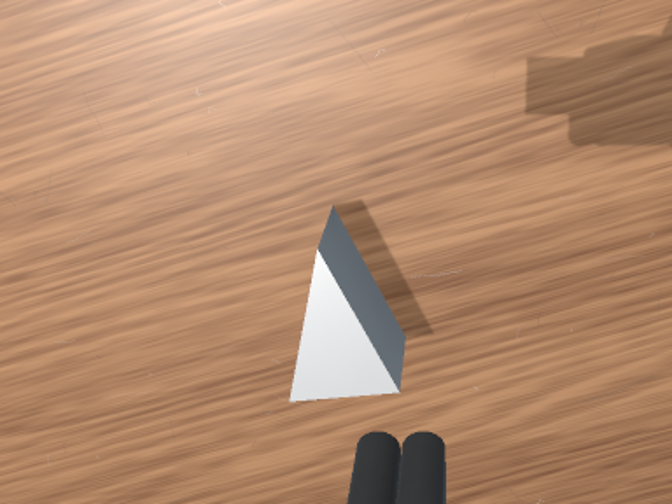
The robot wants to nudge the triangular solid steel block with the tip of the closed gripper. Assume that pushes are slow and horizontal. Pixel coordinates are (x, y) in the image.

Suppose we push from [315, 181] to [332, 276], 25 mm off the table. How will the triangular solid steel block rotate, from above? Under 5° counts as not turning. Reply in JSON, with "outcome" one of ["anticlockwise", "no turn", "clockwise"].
{"outcome": "no turn"}
